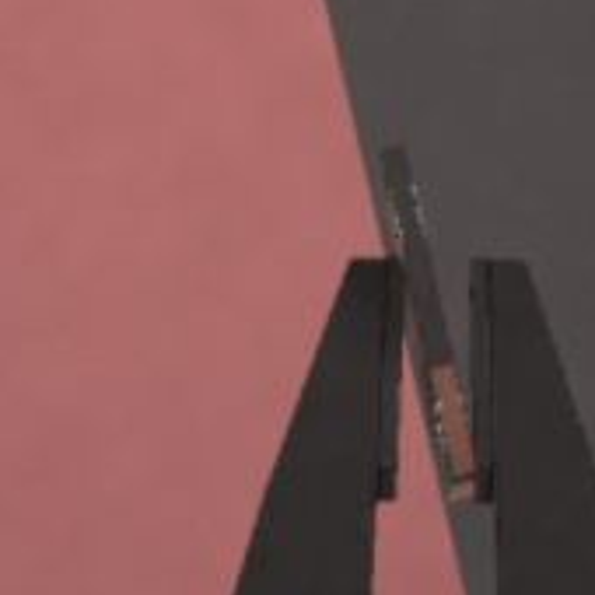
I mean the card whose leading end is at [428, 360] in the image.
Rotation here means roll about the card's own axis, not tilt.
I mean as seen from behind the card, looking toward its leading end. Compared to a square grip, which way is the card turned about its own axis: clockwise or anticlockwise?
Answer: Anticlockwise
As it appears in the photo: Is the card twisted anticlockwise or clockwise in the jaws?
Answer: Anticlockwise
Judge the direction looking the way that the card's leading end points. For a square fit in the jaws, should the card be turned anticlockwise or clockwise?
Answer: Clockwise
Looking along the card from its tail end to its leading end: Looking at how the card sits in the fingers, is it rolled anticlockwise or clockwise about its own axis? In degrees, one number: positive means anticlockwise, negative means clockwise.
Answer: 15
